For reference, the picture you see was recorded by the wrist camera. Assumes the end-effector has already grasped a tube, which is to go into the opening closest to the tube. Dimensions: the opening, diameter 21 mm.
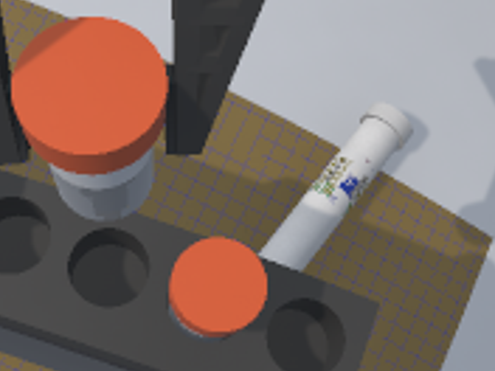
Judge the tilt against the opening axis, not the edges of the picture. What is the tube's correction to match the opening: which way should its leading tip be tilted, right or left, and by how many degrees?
Left, 2.0 degrees
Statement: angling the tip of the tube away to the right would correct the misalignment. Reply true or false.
false
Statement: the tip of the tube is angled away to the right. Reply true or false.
true
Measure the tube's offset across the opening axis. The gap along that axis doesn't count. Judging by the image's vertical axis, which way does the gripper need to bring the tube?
Down
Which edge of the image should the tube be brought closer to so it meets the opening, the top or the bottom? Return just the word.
bottom
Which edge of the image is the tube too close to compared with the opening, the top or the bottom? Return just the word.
top
